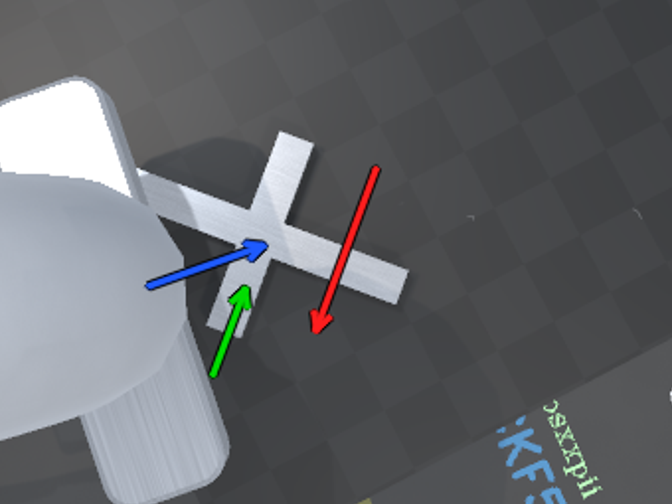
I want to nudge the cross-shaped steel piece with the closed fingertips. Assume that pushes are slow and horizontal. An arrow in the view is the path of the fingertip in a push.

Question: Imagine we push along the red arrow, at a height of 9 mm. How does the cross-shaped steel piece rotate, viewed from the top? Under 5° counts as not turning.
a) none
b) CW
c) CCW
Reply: b
